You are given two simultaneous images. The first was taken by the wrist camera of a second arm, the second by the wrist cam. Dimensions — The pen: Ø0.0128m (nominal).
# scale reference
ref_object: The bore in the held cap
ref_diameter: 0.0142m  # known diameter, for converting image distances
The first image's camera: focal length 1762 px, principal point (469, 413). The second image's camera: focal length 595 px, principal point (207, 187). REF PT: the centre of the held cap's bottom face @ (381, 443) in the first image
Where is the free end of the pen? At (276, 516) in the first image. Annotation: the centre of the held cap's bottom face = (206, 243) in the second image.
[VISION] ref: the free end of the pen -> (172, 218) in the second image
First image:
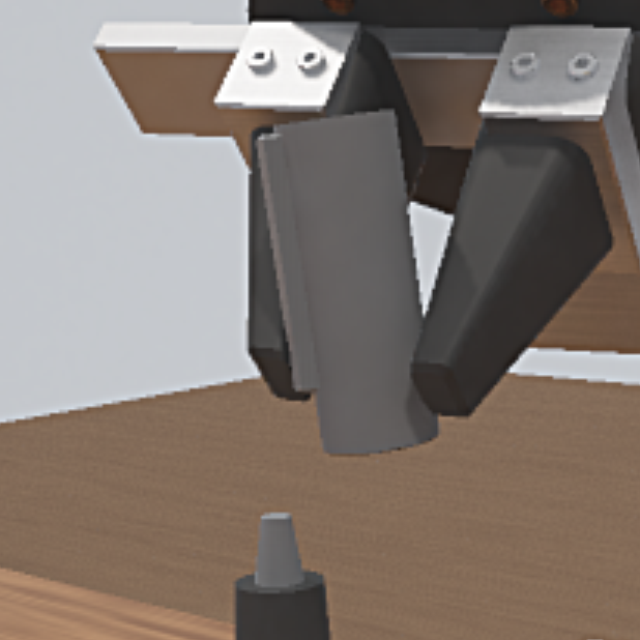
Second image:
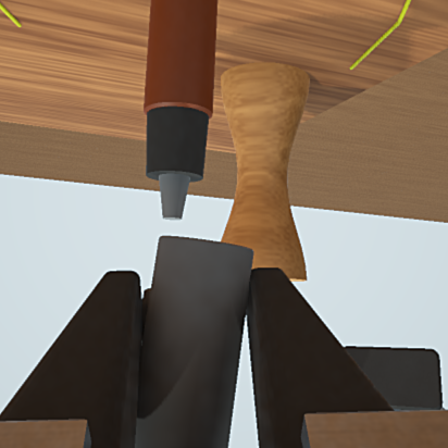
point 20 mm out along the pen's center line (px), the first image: (267, 360)
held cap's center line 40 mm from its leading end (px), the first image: (338, 145)
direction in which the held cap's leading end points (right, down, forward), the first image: [0.14, 0.98, 0.15]
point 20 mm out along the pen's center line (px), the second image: (166, 321)
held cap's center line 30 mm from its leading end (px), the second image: (179, 431)
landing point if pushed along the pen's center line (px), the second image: (208, 206)
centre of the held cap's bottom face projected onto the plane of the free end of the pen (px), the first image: (383, 488)

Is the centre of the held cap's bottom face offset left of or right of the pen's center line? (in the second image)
right

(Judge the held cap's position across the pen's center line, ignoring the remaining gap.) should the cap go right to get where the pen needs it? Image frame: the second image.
no

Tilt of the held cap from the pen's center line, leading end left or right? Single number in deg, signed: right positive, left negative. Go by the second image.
6

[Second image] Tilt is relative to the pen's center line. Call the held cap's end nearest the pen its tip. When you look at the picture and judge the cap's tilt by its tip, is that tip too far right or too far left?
The tip is too far right.

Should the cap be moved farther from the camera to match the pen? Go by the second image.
Yes

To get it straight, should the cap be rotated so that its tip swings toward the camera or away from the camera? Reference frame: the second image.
Away from the camera

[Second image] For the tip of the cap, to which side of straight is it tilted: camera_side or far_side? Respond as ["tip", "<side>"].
["tip", "camera_side"]
